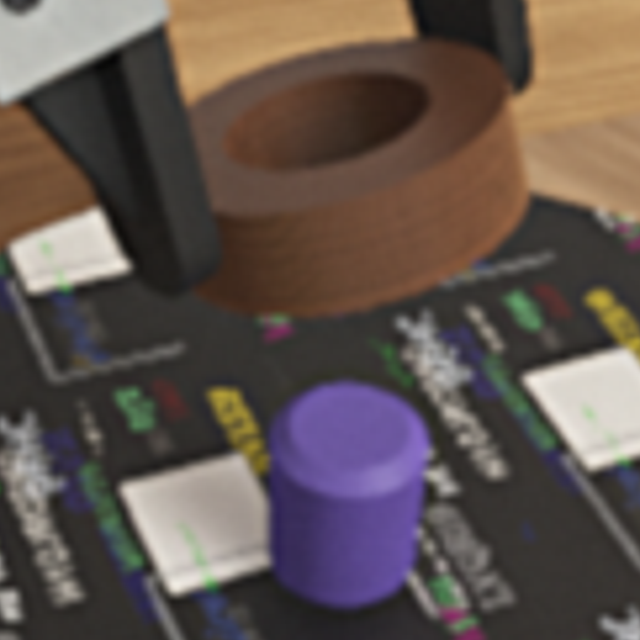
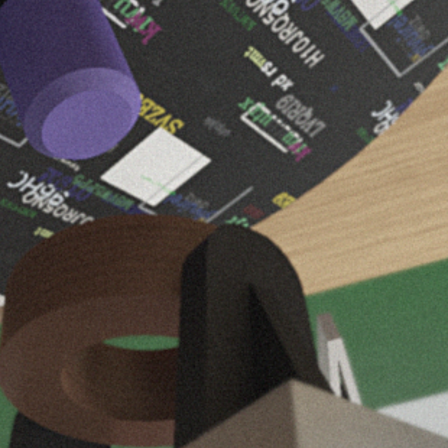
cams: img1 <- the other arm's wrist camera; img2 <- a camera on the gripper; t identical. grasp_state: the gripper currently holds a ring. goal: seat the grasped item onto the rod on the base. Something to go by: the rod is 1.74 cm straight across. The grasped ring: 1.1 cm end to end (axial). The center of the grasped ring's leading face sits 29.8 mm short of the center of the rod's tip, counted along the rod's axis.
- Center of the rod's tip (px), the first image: (350, 426)
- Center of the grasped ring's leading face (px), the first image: (351, 220)
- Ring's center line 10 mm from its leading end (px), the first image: (329, 130)
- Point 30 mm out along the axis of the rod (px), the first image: (368, 212)
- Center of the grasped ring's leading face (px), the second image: (146, 306)
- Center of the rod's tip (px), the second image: (87, 126)
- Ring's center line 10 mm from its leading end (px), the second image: (145, 373)
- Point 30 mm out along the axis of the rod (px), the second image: (156, 299)
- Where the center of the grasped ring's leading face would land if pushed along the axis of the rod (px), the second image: (79, 135)
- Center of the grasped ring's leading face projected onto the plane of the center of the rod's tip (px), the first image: (334, 433)
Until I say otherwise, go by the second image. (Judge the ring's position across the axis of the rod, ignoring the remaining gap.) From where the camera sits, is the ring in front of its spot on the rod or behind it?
behind
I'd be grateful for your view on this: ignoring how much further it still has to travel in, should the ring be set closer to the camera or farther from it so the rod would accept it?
closer
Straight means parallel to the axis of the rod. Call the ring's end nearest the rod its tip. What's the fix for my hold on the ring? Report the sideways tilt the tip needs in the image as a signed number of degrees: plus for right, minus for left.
-17°
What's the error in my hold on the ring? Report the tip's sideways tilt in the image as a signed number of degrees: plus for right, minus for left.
17°
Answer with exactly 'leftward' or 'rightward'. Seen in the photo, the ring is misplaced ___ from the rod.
leftward
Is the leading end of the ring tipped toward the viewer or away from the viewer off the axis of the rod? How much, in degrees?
Away, 10°
